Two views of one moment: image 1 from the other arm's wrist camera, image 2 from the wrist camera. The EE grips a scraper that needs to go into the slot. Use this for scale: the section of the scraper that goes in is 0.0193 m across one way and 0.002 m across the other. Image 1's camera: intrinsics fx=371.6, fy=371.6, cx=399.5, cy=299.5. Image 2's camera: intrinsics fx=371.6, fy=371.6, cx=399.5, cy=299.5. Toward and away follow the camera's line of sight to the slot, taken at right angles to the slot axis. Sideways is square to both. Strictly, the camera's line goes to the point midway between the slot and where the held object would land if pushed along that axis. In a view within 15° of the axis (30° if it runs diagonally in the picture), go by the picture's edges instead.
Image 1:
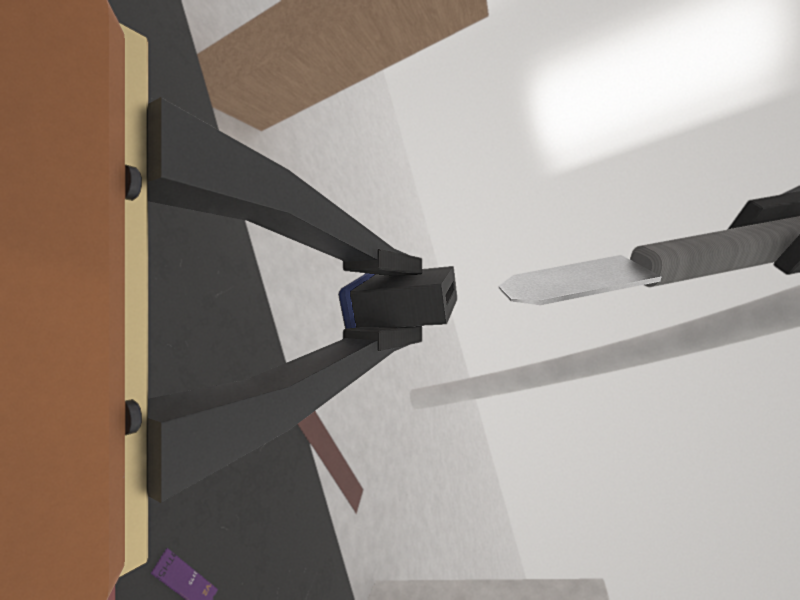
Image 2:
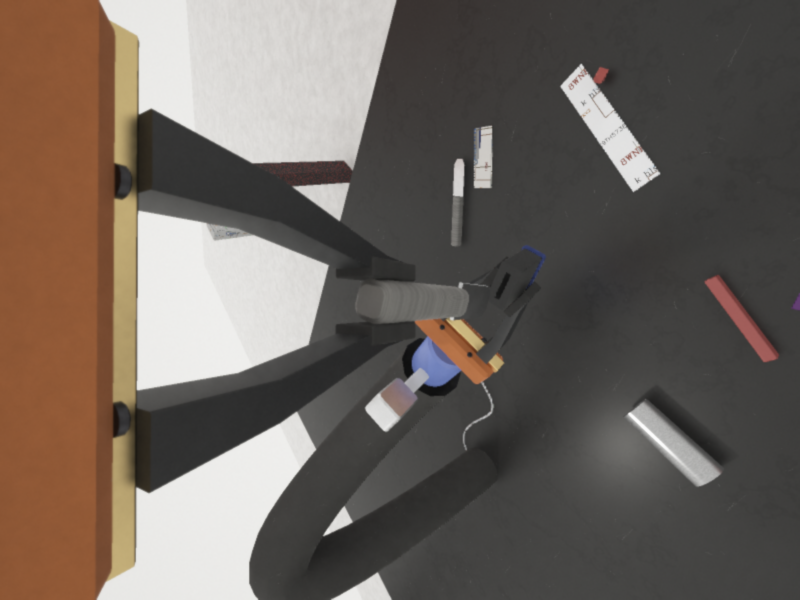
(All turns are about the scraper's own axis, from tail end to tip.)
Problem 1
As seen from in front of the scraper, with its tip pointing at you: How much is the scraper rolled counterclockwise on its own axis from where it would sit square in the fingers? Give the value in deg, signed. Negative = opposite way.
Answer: 16
